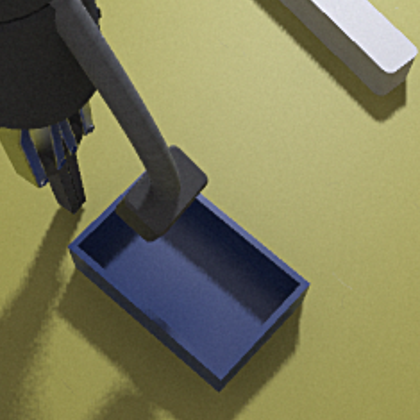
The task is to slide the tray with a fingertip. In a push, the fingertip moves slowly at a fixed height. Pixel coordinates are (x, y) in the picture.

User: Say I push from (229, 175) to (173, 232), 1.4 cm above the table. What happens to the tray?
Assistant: It slides, and turns counterclockwise by about 15° (seen from above).
